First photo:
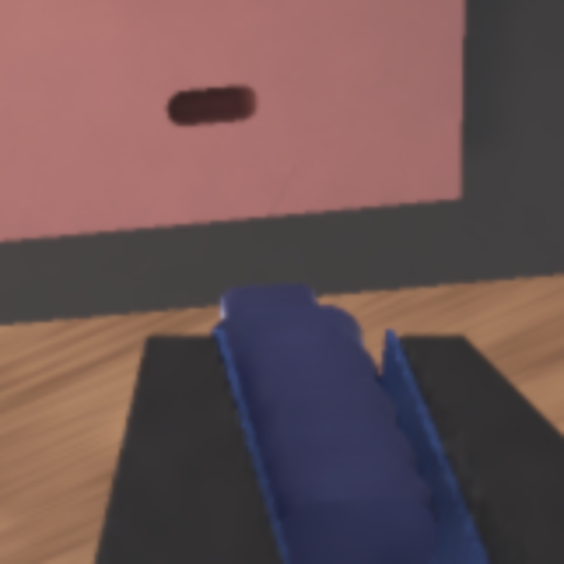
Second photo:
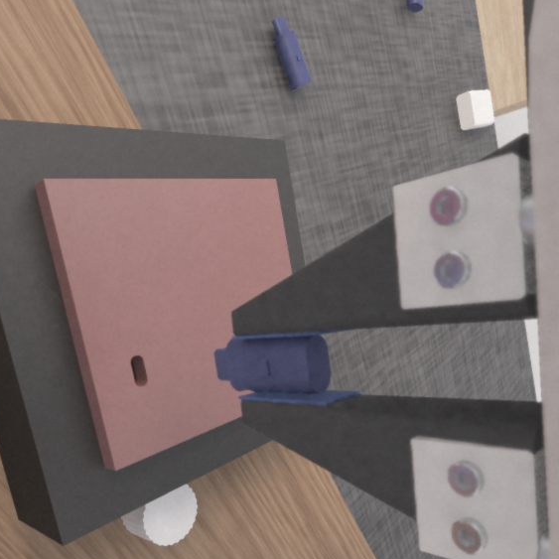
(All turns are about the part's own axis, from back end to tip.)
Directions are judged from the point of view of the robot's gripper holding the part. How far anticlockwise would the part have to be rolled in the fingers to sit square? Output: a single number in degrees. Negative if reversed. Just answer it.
-4.1
